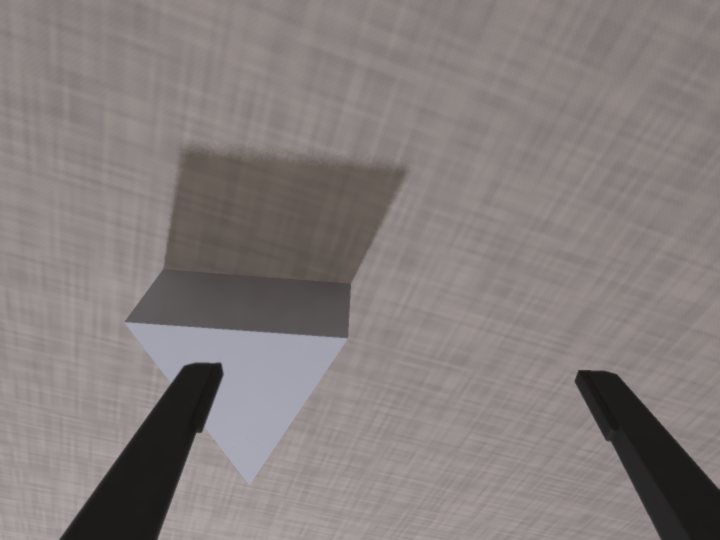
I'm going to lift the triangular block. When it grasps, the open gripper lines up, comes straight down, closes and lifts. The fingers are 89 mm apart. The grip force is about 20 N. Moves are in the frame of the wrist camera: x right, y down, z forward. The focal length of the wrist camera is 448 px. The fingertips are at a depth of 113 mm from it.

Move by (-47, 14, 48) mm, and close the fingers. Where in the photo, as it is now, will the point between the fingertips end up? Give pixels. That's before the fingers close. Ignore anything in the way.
(255, 379)

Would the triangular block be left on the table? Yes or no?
No
